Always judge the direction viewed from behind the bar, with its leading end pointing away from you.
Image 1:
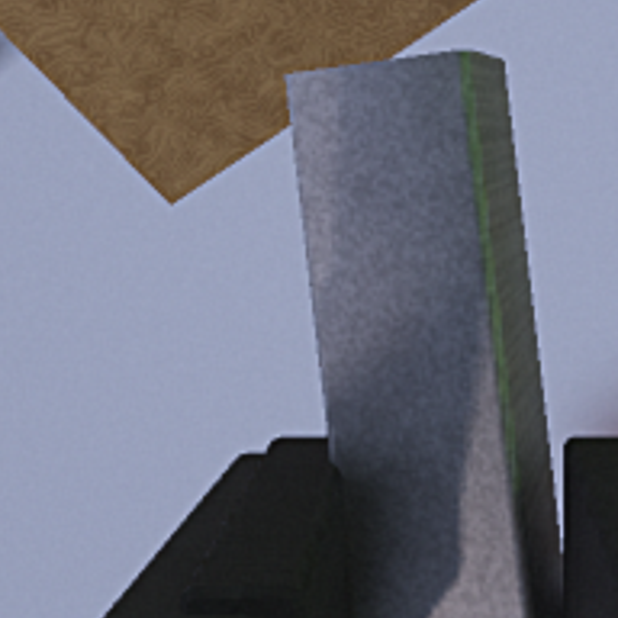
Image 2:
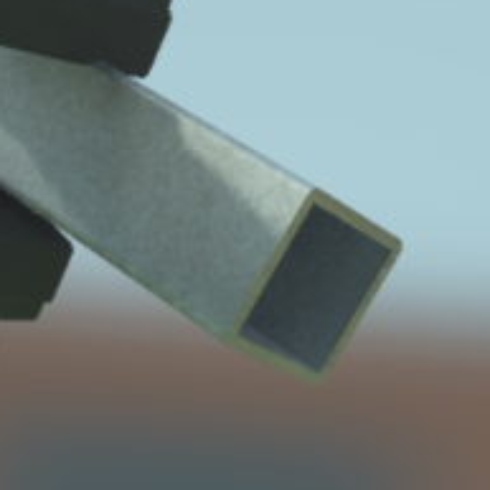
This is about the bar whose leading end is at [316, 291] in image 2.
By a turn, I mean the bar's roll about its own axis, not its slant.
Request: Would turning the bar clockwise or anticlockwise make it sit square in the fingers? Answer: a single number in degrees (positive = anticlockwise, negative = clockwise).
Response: -14

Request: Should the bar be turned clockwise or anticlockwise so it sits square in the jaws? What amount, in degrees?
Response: Clockwise, 14°
